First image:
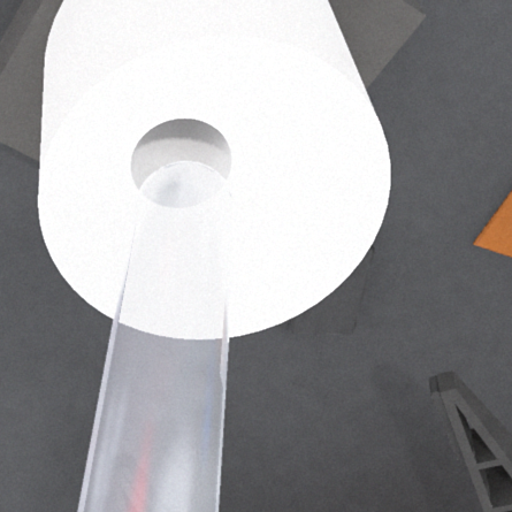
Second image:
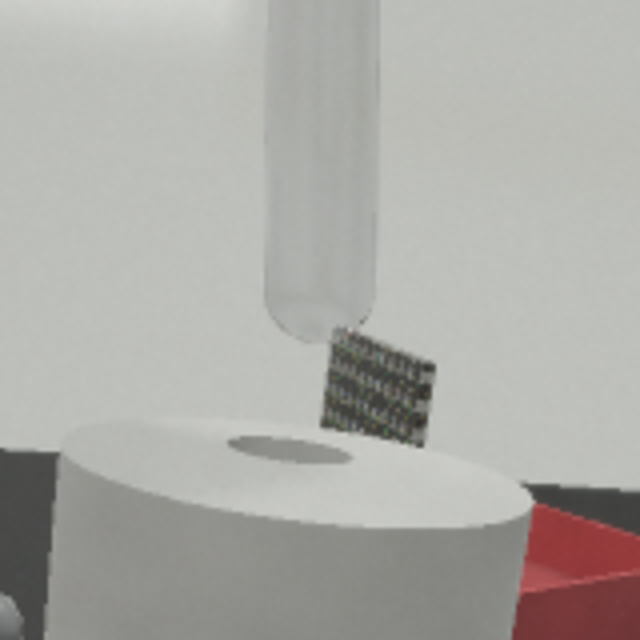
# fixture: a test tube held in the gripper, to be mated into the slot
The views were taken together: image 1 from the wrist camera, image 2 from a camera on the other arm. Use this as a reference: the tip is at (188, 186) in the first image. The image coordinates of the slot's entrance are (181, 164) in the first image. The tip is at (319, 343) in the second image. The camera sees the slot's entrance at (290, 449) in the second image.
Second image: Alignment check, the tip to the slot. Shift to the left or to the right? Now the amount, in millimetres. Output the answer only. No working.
2.3 mm left
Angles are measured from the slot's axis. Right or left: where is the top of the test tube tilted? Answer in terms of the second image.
left
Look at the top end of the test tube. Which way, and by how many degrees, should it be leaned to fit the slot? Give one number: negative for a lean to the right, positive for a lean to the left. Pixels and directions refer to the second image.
-7°
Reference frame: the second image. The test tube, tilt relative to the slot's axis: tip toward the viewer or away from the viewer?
toward
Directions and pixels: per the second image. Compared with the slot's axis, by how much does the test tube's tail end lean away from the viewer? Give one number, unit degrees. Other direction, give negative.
4
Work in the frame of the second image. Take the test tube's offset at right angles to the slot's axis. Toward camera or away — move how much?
4.4 mm toward the camera.
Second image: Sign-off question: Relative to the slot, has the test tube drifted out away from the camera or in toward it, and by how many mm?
Out away from the camera, 4.4 mm
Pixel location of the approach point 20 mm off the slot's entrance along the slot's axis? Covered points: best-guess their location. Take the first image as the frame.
(189, 222)
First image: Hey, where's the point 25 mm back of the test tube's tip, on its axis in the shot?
(177, 269)
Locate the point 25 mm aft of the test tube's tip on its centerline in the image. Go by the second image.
(321, 180)
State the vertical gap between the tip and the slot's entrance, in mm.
16.1
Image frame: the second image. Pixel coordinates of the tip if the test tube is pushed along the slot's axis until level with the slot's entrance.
(305, 446)
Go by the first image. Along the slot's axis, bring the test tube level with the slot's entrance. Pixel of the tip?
(181, 140)
